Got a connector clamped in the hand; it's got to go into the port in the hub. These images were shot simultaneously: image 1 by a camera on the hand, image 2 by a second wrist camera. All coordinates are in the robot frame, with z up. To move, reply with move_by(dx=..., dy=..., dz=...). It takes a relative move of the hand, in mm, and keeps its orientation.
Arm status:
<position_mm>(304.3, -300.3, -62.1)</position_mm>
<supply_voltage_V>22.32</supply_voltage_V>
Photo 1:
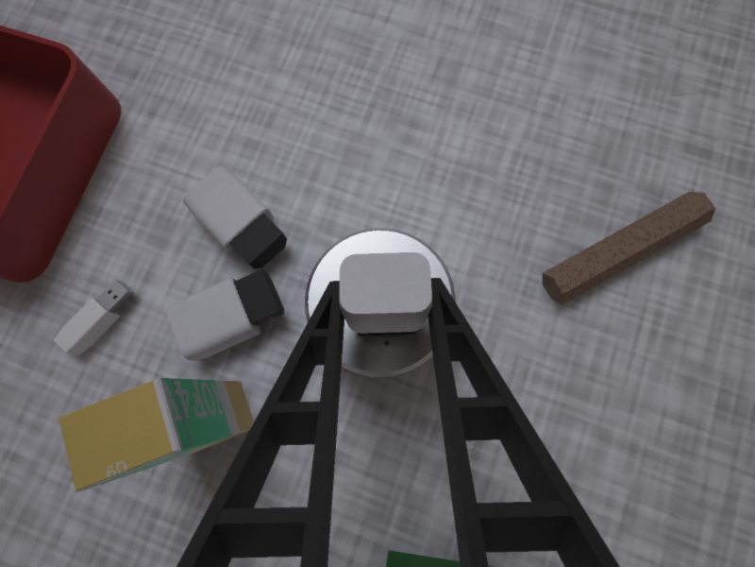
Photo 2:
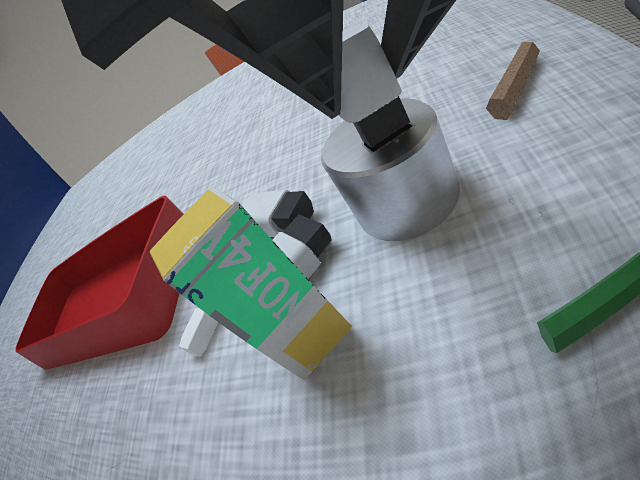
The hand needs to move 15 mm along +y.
move_by(dx=0.0, dy=15.0, dz=0.0)
